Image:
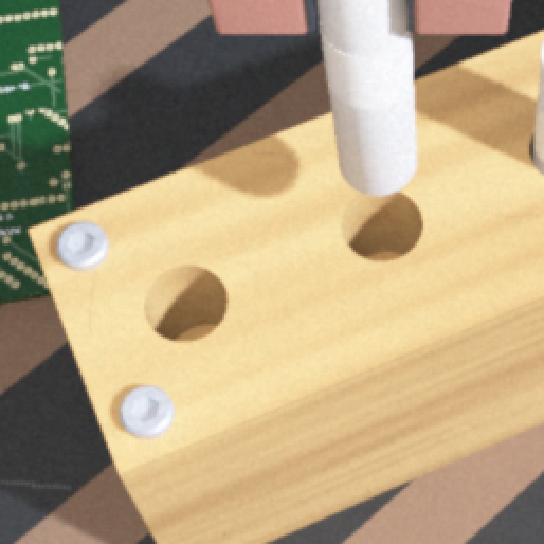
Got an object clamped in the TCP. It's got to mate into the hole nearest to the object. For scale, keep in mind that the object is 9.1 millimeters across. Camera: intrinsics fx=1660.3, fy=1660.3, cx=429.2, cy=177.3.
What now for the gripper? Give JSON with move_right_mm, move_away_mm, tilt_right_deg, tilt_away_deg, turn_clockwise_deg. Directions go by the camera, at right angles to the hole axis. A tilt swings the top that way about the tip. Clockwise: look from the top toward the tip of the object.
{"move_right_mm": -0.1, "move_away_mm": -0.2, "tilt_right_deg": 0, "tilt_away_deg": 0, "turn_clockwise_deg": 0}
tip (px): (378, 165)
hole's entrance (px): (382, 224)
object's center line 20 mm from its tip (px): (370, 74)
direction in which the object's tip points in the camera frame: [0.02, 0.48, 0.88]
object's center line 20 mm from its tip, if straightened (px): (370, 74)
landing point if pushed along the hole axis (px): (382, 223)
